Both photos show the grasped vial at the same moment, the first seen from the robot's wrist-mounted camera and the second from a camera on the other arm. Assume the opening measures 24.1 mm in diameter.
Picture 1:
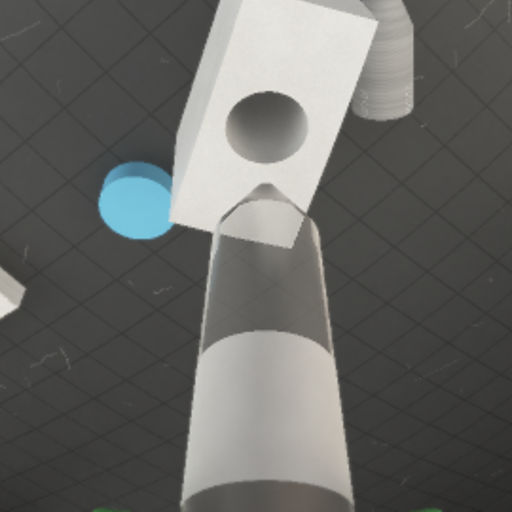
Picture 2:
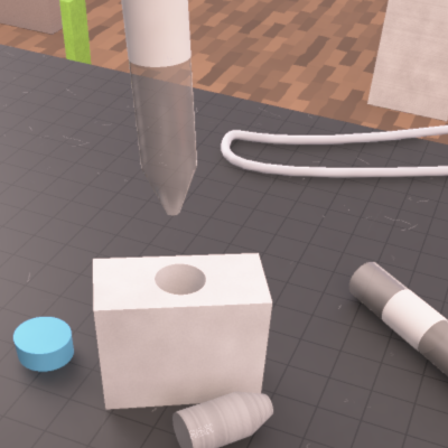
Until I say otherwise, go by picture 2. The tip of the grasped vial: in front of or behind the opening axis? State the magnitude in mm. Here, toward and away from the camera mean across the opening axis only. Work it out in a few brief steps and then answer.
Picture 2: tip at (173, 212), opening at (180, 278)
Picture 1: tip at (266, 191), opening at (266, 128)
Let g be the gap along the axis, d the offset away from picture 2's camera, and s the offset to the right in picture 2
s ≈ -3.1 mm
In picture 2 it looks 28.2 mm out along the axis: 0.81 g + 0.59 d = 28.2
In picture 1 it looks -3.4 mm across the axis (right is positive): -0.84 d + 0.54 s = -3.4
Solving: g = 33.3 mm, d = 2.1 mm
Final answer: behind, 2.1 mm
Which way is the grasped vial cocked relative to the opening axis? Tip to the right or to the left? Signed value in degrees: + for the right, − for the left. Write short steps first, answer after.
Tip at (173, 212)
50 mm back along its center line: (162, 89)
If it were straight, that would be at (172, 93)
The difference has a component of 9.6 px to the left
At about 2.65 px/mm, that's 9.6 / 2.65 = 3.6 mm
Its back end leans asin(3.6 / 50) = 4° that way, so its tip points to the right
Final answer: +4
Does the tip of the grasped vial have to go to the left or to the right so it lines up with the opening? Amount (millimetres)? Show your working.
Tip at (173, 212), opening at (180, 278)
Gap along the axis ≈ 33.5 mm
Pushed straight in, it lands at (173, 276)
Its miss has a component of 6.6 px to the left
Scale that way ≈ 2.13 px/mm
Offset = 6.6 / 2.13 = 3.1 mm
Final answer: right, 3.1 mm
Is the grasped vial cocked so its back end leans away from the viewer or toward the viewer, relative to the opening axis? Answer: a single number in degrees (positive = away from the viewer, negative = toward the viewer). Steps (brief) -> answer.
If it were straight, the grasped vial would be seen about 59° from end-on
It's seen about 63° from end-on
Its back end leans 63 - 59 = 4° away from the viewer, so its tip points toward the viewer
Final answer: +4
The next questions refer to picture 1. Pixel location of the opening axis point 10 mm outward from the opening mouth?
(270, 143)
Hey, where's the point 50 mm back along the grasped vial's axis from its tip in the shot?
(266, 330)
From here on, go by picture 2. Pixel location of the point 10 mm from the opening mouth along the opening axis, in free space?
(180, 260)
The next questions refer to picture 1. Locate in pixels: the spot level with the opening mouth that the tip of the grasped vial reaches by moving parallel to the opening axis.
(256, 134)
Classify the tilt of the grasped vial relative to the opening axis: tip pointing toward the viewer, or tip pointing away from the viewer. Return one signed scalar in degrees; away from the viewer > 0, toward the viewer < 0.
-2
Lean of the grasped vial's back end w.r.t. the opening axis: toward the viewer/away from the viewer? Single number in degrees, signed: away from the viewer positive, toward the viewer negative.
+2
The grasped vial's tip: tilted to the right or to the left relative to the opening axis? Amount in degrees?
right, 5 degrees
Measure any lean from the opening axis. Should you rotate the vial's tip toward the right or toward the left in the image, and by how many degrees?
Toward the left, 5°
